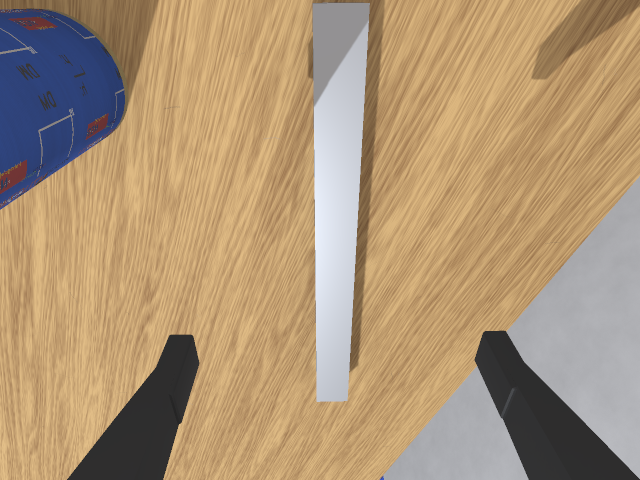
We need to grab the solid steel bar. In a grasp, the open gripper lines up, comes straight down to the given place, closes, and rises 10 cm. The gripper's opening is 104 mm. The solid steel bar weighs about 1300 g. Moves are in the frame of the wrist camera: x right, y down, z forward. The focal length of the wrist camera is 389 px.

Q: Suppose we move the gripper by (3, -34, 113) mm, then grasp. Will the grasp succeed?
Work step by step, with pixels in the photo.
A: Open fingertips: (255, 249) and (413, 248)
Their height above the table: 8 mm
Way in: clear.
The fingers overlap it by 17 mm from their tips.
Width at the pads: 24 mm
Once gripped, the pads press on it head-on.
Weight: about 1300 g
Center of mass: (334, 251), 1 mm horizontally from the middle of where it's gripped
The pads can hold that.
Answer: Yes.
